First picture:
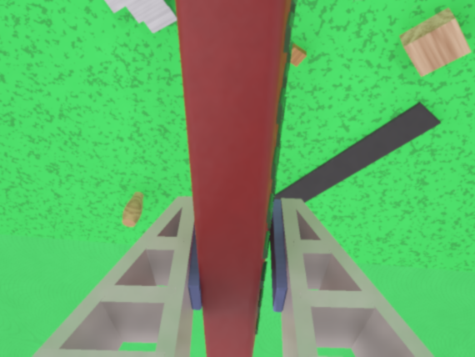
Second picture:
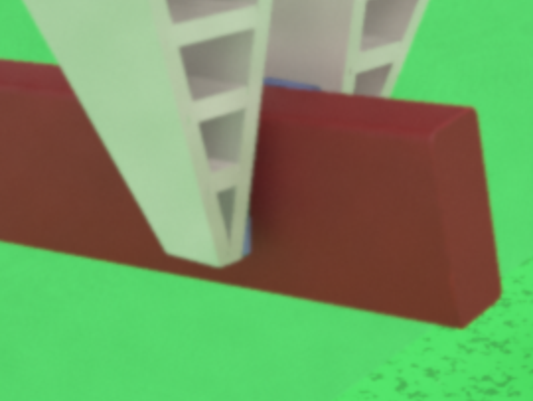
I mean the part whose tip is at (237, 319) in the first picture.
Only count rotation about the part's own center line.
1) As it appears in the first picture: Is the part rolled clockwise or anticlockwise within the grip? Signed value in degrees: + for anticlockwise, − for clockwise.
-9
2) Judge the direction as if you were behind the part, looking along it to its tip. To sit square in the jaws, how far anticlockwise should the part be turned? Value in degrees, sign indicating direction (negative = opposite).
9
